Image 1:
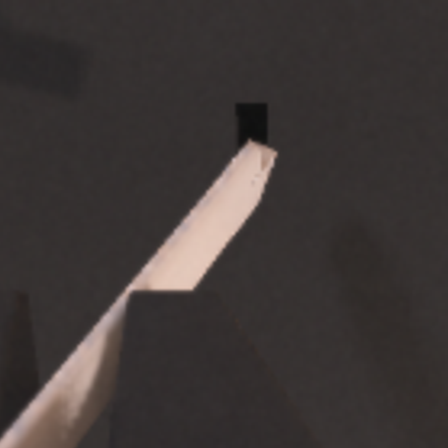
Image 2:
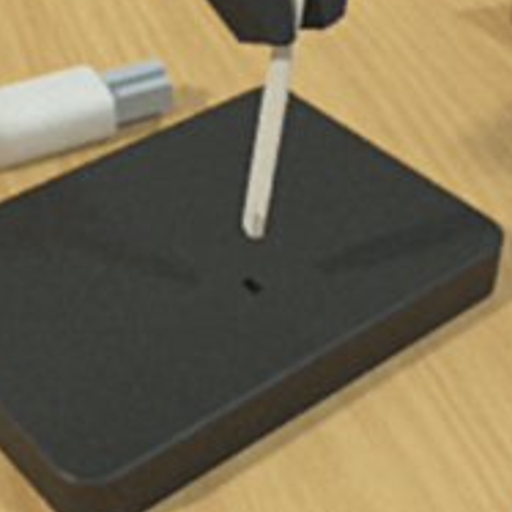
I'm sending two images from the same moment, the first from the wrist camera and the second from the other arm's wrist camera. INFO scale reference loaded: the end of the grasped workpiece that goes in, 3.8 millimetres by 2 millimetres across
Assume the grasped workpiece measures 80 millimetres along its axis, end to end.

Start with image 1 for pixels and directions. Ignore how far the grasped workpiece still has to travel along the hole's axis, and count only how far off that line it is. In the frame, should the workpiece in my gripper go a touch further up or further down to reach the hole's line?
down
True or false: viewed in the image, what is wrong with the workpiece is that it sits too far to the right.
True
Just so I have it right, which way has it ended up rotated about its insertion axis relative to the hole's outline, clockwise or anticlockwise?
Clockwise
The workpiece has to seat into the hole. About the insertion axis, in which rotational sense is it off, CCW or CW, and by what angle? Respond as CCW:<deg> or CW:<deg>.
CW:20
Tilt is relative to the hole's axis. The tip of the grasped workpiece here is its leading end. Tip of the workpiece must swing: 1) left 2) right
1
